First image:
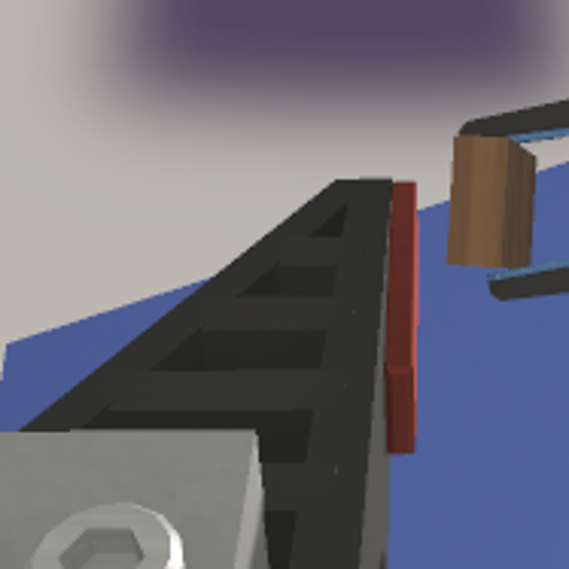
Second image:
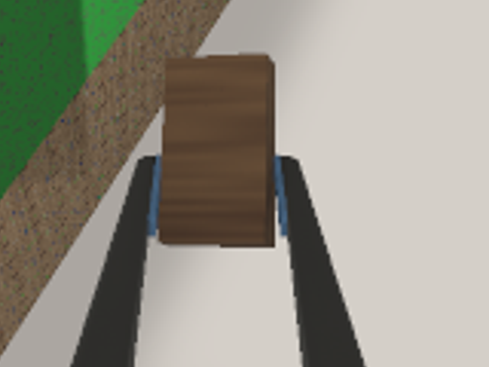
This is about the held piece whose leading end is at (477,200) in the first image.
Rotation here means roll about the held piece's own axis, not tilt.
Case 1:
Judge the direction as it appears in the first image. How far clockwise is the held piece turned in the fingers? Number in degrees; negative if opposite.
15
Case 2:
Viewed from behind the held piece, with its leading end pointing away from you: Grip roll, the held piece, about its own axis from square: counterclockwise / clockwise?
Counterclockwise
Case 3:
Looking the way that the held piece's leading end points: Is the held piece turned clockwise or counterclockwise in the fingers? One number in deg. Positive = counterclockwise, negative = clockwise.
15
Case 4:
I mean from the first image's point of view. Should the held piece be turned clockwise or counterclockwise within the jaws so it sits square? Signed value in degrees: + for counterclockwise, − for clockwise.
15
